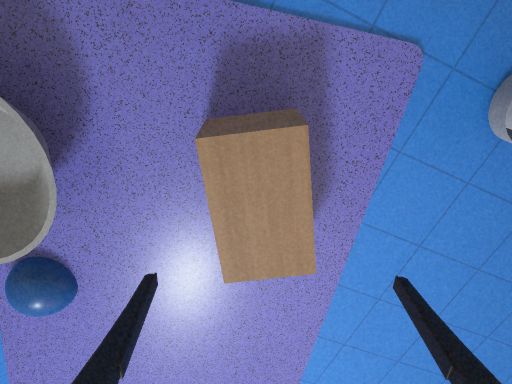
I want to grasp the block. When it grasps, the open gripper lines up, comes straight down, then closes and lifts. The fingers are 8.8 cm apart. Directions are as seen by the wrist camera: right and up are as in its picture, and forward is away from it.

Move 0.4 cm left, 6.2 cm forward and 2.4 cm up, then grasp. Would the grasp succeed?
Yes
